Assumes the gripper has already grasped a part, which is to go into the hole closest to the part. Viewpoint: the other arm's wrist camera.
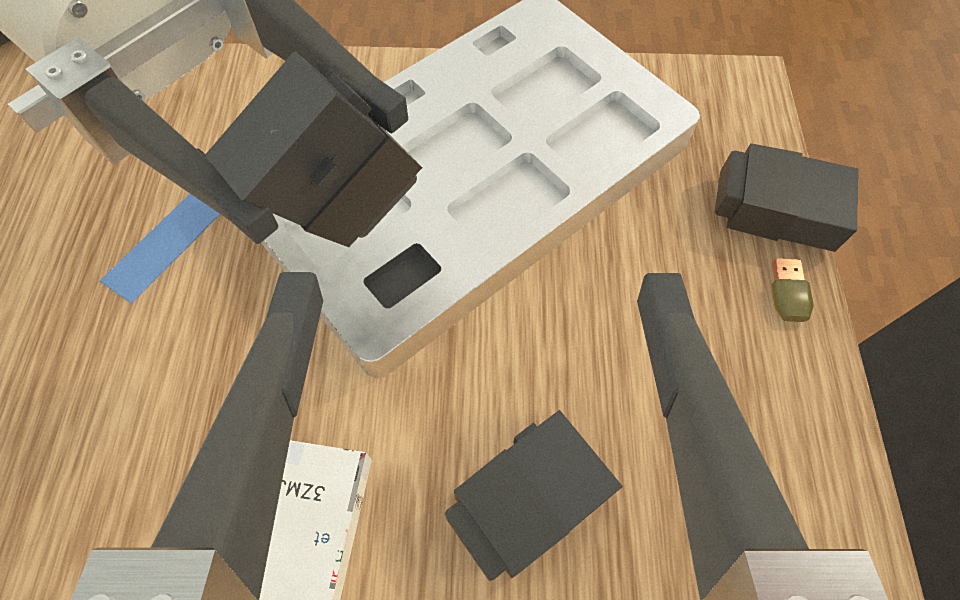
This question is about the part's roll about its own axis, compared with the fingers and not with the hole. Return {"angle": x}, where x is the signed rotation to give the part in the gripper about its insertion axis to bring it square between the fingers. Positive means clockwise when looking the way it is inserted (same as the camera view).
{"angle": -10}

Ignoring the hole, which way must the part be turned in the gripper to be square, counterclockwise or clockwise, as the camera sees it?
It must be turned counterclockwise in the gripper.

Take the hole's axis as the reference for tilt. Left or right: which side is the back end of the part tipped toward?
Left

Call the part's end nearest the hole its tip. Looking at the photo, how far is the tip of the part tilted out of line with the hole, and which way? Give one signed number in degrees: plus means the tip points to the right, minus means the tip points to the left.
23°

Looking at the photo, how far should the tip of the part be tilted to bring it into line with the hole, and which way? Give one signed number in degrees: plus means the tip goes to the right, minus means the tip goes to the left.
-23°

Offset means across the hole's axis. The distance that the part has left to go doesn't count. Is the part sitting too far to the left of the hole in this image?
Yes

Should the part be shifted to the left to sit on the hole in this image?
No

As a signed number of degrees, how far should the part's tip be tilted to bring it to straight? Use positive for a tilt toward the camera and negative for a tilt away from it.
+11°
